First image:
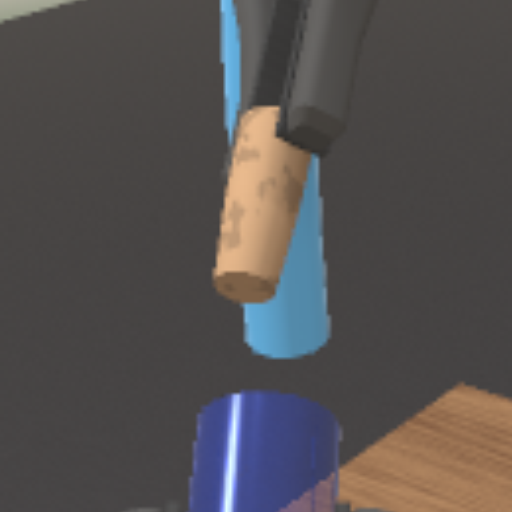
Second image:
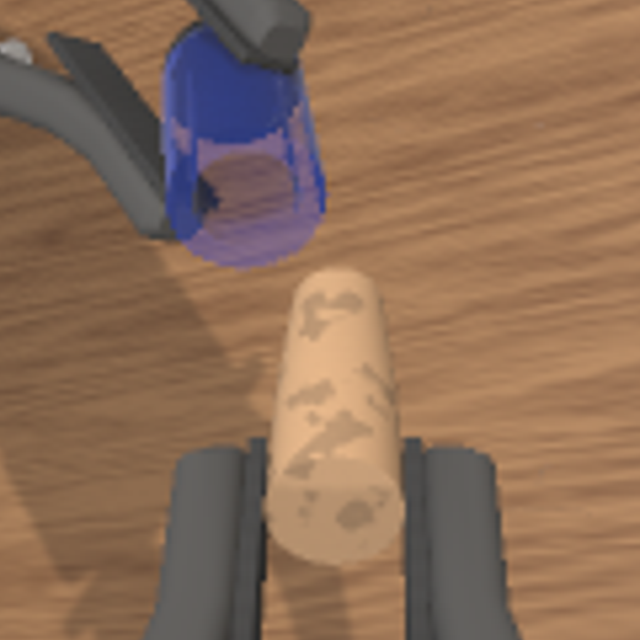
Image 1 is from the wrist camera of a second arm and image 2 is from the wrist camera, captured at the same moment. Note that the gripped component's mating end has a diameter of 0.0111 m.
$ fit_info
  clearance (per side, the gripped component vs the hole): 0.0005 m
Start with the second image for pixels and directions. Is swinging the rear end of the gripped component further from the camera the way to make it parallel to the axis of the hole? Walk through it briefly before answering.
If it were straight, the gripped component would be seen about 34° from end-on
It's seen about 37° from end-on
Its rear end leans 37 - 34 = 3° further from the camera, so its tip points nearer to the camera
Final answer: no
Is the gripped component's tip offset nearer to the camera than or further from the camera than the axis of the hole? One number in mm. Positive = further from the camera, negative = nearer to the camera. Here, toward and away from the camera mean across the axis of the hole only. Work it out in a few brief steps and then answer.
The second image: tip at (338, 305), hole at (246, 198)
The first image: tip at (244, 288), hole at (269, 426)
Let g be the gap along the axis, d the offset away from the second image's camera, and s the offset to the right in the second image
s ≈ 7.7 mm
In the second image it looks 11.4 mm out along the axis: 0.5 g + 0.87 d - 0.04 s = 11.4
In the first image it looks 19.0 mm out along the axis: 0.89 g - 0.26 d - 0.39 s = 19.0
Solving: g = 24.5 mm, d = -0.6 mm
Final answer: -0.6
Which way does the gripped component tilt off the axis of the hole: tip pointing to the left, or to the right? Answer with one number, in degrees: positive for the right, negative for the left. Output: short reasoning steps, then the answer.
Tip at (338, 305)
20 mm back along its center line: (335, 444)
If it were straight, that would be at (362, 432)
The difference has a component of 27.8 px to the left
At about 11.47 px/mm, that's 27.8 / 11.47 = 2.4 mm
Its rear end leans asin(2.4 / 20) = 7° that way, so its tip points to the right
Final answer: +7
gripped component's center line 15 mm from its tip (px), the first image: (263, 201)
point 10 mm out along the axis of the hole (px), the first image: (274, 358)
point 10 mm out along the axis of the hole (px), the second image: (251, 246)
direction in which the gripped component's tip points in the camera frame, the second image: [-0.01, -0.45, 0.90]
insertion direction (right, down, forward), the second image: [-0.12, -0.39, 0.91]
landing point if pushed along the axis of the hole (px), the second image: (314, 182)
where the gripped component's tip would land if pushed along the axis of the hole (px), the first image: (230, 445)
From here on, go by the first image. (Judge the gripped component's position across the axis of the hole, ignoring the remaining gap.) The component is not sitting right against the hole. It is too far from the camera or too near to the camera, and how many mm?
Too far from the camera, by 6.1 mm.
